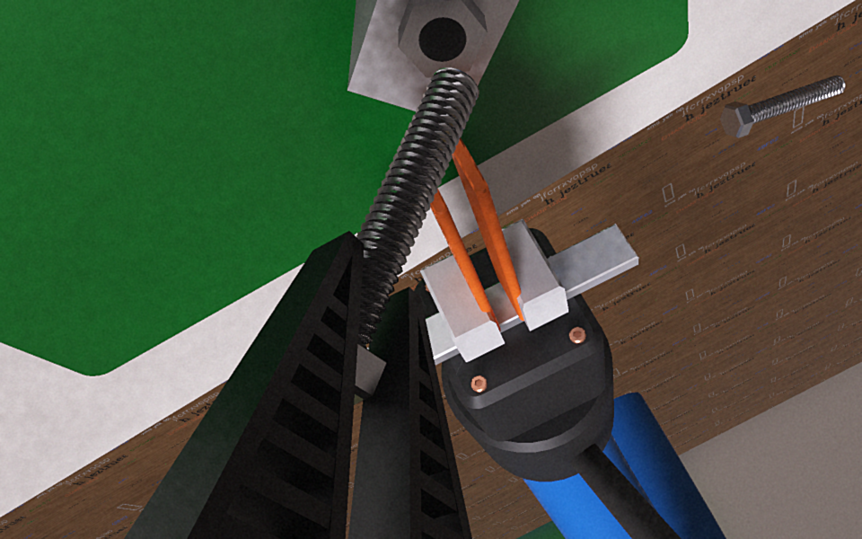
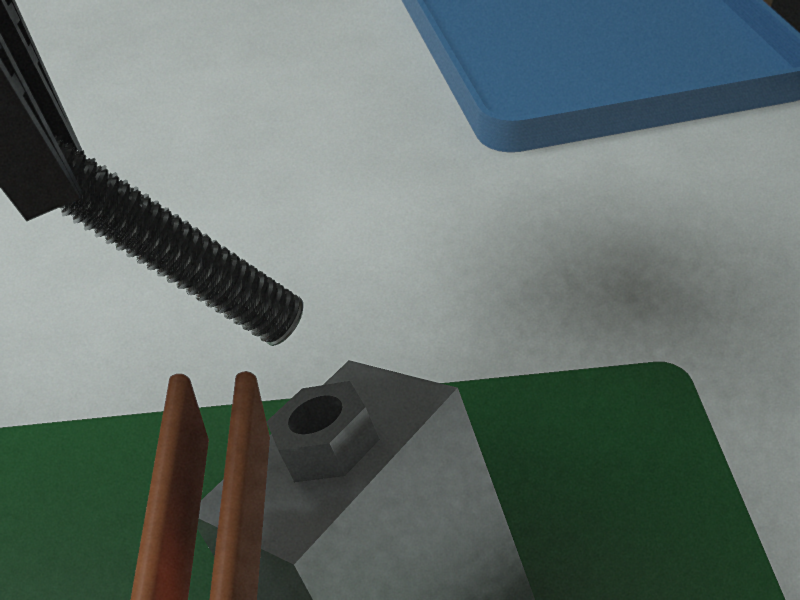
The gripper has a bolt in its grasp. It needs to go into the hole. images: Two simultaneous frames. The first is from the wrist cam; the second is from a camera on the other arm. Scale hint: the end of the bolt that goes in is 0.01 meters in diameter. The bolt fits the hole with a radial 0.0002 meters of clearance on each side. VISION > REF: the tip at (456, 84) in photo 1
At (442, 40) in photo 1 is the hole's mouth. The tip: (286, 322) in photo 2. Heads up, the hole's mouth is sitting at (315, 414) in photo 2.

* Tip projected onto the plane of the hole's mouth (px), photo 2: (326, 409)
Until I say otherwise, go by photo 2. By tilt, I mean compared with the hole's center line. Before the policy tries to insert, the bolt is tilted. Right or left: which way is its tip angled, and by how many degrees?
Right, 29 degrees
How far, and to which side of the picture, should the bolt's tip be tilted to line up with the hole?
29° to the left
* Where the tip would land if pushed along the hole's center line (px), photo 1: (451, 34)
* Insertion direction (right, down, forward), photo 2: [0.31, 0.81, 0.50]
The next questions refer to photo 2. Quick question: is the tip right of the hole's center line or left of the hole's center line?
Right
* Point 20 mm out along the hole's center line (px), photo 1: (446, 91)
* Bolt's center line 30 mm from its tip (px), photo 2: (138, 225)
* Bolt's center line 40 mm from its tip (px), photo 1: (377, 257)
